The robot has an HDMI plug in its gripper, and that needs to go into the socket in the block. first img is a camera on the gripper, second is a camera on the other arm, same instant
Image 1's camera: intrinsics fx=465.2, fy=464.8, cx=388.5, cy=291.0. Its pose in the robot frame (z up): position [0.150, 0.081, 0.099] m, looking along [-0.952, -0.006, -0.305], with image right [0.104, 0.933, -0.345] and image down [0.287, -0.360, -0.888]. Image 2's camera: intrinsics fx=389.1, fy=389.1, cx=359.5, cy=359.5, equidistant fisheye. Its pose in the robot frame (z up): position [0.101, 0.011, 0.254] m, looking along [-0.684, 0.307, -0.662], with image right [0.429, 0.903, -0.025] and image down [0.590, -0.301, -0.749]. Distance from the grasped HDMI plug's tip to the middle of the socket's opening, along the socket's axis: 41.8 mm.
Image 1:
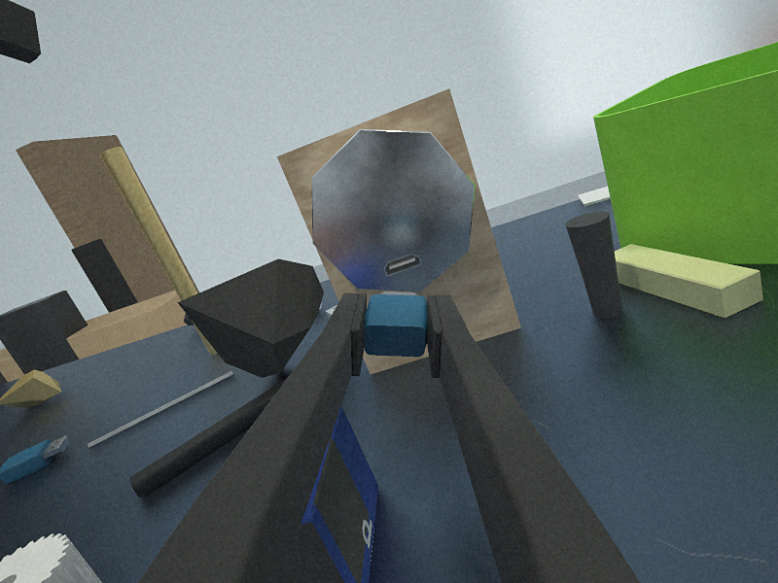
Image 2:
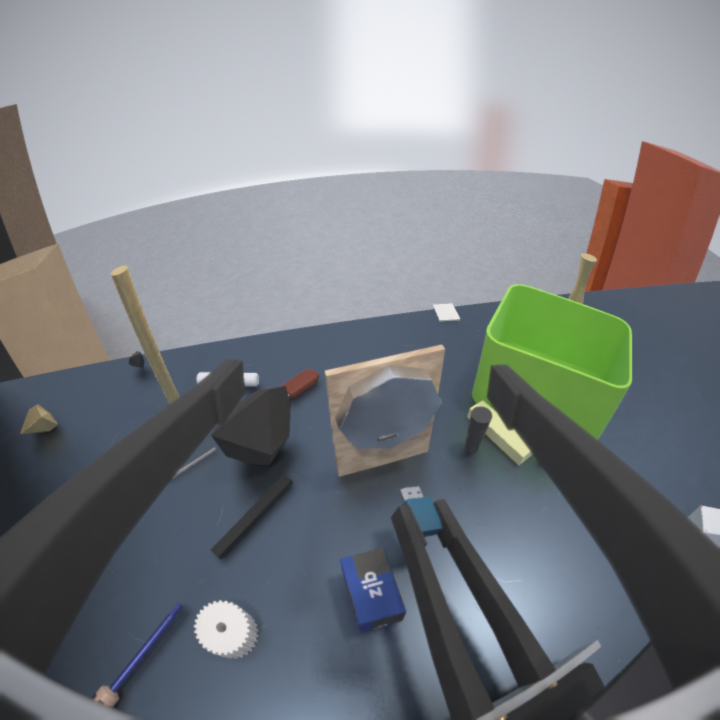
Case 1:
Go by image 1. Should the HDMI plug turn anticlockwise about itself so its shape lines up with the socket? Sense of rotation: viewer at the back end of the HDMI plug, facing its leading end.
Yes

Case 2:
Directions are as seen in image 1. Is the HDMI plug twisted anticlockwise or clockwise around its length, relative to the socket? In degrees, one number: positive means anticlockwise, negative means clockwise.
-21

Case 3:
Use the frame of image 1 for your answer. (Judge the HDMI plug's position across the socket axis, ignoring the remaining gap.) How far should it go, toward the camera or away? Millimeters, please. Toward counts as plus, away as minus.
-0.8 mm

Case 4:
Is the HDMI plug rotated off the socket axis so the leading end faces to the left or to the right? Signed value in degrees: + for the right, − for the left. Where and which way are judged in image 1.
+1

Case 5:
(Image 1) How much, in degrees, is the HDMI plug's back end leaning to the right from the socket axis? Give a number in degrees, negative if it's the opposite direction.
-1

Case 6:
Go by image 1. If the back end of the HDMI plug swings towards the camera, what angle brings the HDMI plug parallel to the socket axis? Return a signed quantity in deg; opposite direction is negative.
+1

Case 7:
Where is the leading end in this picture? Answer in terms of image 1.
x=399, y=298

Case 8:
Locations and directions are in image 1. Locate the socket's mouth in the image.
x=402, y=264

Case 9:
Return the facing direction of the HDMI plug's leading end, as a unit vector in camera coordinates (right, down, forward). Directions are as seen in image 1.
[0.06, -0.36, 0.93]

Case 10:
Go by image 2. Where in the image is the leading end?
x=410, y=488

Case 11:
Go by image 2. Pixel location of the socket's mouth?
x=387, y=437

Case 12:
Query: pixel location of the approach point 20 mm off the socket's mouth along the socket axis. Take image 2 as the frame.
x=398, y=461

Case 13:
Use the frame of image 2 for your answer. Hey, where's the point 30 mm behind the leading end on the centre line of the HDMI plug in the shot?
x=427, y=532

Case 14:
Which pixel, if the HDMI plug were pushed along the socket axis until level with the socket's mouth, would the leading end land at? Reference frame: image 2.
x=386, y=436

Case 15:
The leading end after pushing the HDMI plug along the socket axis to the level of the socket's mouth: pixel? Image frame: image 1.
x=400, y=262
